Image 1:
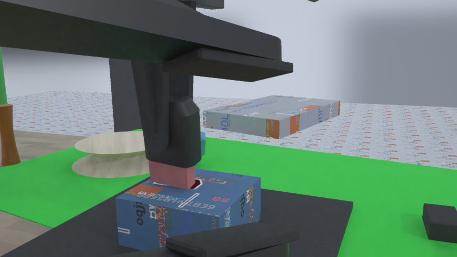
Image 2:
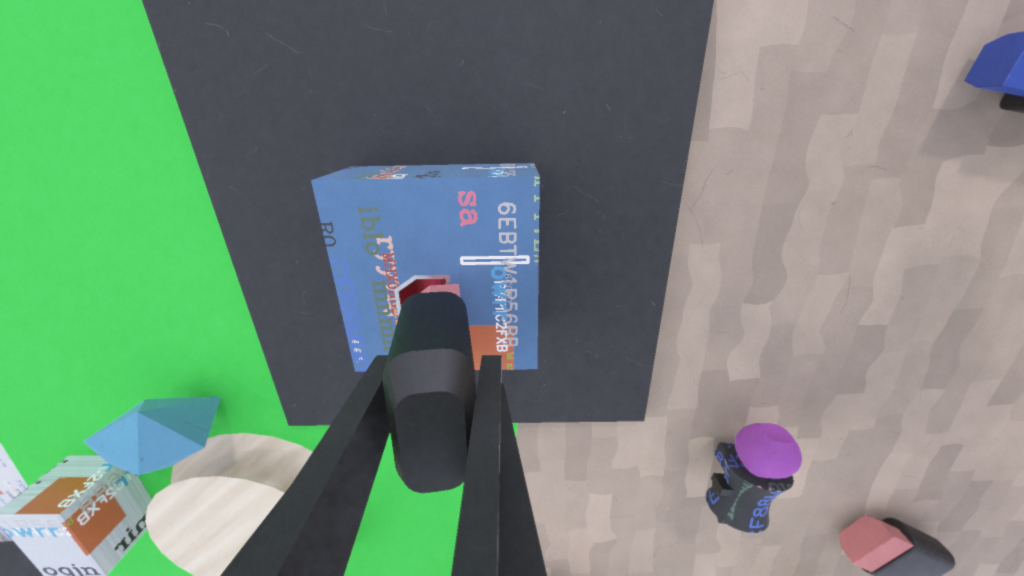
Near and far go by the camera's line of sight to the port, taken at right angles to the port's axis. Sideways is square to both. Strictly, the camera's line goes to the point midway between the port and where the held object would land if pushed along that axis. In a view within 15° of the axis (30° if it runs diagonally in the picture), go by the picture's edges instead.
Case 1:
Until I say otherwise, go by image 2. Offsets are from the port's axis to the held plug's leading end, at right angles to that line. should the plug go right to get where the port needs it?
no

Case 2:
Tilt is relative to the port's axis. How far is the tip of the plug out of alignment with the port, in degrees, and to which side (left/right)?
7 degrees, left

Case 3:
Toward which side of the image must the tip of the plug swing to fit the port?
Right

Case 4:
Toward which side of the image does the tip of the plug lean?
Left

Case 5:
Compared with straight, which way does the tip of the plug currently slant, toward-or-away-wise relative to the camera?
Away from the camera

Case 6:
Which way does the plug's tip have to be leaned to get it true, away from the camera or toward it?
Toward

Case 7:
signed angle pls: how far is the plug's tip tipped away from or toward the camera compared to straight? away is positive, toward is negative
+8°
